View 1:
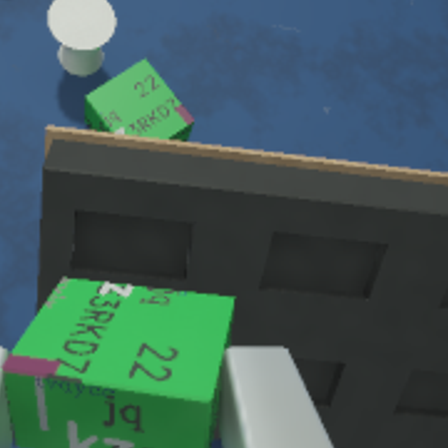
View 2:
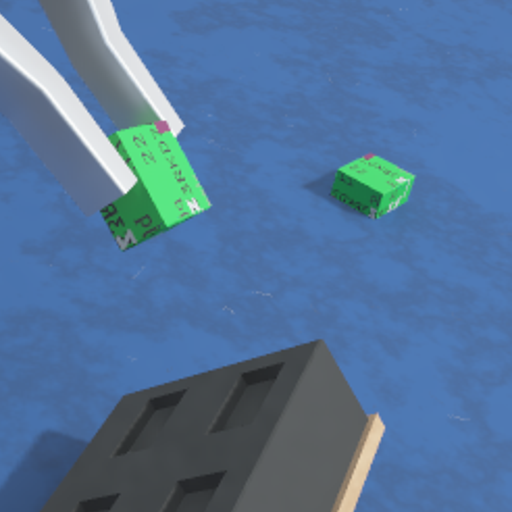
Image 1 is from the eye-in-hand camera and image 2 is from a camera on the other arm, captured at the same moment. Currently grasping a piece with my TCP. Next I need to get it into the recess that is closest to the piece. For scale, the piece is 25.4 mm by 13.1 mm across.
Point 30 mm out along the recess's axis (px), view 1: [136, 307]
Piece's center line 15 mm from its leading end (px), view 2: [137, 171]
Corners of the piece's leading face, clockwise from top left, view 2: [121, 252], [167, 227], [211, 206], [169, 230]
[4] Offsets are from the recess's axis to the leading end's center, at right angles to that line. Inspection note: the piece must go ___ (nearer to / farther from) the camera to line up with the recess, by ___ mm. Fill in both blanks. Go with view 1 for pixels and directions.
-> Farther from, 6.0 mm
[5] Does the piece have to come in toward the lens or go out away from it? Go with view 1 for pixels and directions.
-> out
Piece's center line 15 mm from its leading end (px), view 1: [121, 383]
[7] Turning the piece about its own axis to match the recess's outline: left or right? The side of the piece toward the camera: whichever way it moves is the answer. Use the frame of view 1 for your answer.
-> Right
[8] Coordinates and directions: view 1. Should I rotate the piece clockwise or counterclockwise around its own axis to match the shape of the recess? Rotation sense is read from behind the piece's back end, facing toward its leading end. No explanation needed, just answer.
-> Clockwise
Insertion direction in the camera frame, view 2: [0.51, 0.82, 0.26]
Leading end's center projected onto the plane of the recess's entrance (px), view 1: [137, 220]
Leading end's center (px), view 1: [146, 324]
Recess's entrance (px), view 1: [132, 247]
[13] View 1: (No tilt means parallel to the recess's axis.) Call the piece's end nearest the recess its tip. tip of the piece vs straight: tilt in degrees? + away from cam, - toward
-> -3°
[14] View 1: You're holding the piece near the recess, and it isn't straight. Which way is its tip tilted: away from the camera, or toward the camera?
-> toward
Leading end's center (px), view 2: [168, 228]
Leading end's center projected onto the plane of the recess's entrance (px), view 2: [266, 392]
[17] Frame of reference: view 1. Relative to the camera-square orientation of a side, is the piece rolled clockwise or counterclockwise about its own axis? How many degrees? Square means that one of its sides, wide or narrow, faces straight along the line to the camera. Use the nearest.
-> Counterclockwise, 18°
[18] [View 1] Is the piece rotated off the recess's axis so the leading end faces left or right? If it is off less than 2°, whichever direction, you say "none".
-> Right
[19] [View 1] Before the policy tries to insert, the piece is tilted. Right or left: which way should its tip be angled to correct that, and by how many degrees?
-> Left, 15 degrees
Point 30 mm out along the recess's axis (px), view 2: [185, 298]
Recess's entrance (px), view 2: [245, 397]
